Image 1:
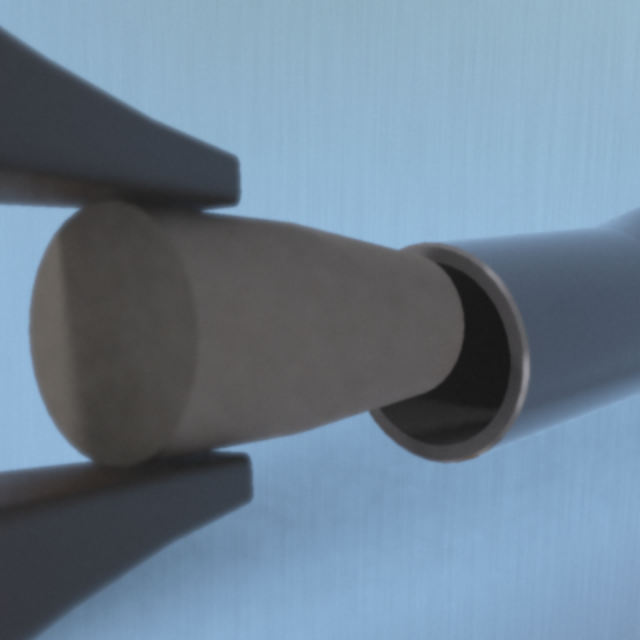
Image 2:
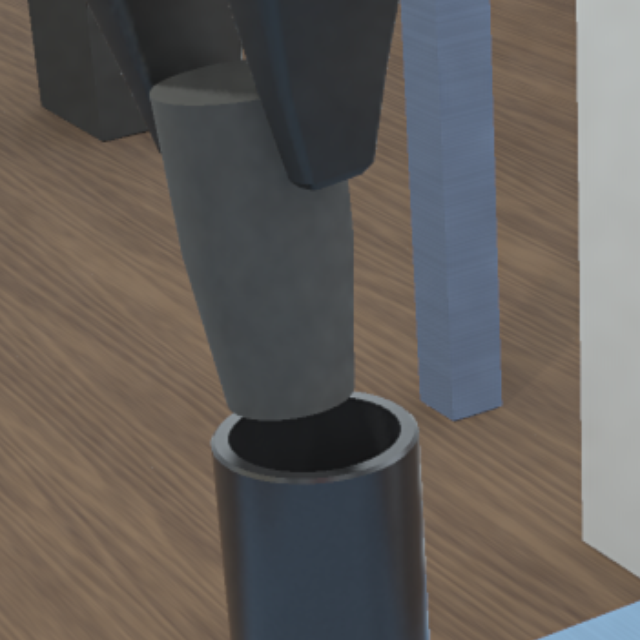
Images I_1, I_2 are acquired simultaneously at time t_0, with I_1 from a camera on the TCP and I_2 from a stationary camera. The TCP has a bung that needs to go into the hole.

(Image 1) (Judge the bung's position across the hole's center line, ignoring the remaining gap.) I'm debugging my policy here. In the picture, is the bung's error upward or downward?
Upward
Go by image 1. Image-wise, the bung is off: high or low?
High
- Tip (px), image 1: (406, 324)
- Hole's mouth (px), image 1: (431, 354)
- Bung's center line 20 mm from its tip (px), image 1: (255, 329)
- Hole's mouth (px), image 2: (314, 432)
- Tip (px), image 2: (290, 395)
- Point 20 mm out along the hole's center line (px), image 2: (301, 258)
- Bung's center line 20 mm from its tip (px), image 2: (263, 217)
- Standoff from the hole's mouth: 3 mm
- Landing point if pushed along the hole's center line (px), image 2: (293, 423)
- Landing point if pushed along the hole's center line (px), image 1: (426, 320)
